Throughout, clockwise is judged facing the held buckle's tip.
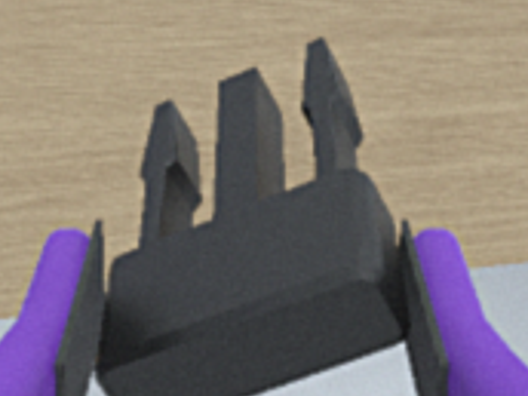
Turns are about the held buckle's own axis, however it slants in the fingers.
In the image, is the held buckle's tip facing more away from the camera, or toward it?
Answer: away

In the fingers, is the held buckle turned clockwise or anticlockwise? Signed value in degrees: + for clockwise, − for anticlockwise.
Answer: +26

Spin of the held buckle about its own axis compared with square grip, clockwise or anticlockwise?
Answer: clockwise
